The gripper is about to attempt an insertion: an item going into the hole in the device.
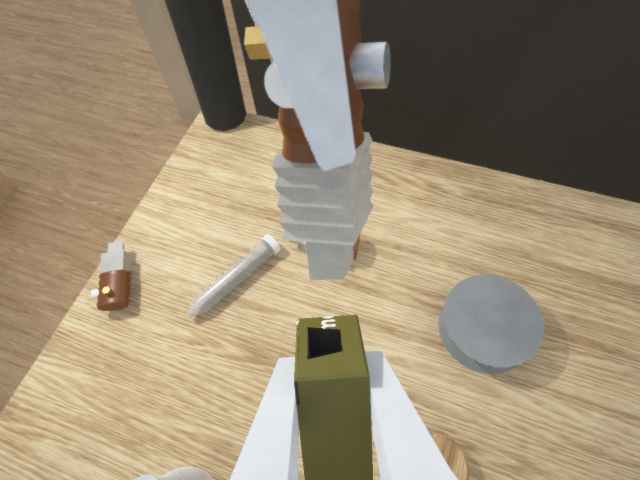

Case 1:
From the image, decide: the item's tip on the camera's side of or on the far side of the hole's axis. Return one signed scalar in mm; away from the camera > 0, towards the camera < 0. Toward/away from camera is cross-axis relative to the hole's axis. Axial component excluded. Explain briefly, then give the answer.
Tip at (333, 268), hole at (324, 341)
Gap along the axis ≈ 22.3 mm
Pushed straight in, it lands at (337, 327)
Its miss has a component of 12.8 px away from the camera
Scale that way ≈ 1.71 px/mm
Offset = 12.8 / 1.71 = 7.5 mm
So: 7.5

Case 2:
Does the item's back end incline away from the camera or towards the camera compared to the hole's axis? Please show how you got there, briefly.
If it were straight, the item would be seen about 65° from end-on
It's seen about 58° from end-on
Its back end leans 65 - 58 = 7° towards the camera, so its tip points away from the camera
So: Towards

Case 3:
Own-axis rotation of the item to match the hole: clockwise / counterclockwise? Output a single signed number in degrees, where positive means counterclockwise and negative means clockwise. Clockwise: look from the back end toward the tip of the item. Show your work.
Across its tip, its midline runs from (319, 266) to (348, 269)
Matched to the hole, that would run from (318, 269) to (349, 266)
So it's rolled about 19° clockwise
So: 19

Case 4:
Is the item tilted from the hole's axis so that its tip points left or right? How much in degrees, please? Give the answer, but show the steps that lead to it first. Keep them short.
Tip at (333, 268)
20 mm back along its center line: (329, 211)
If it were straight, that would be at (329, 208)
The difference has a component of 0.7 px left
At about 3.31 px/mm, that's 0.7 / 3.31 = 0.2 mm
Its back end leans asin(0.2 / 20) = 1° that way, so its tip points right
So: Right, 1°

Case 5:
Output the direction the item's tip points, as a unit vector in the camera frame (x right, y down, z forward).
[0.08, 0.88, 0.47]

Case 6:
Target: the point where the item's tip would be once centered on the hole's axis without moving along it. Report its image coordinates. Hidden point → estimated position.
(319, 279)

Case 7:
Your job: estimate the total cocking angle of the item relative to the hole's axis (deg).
7°
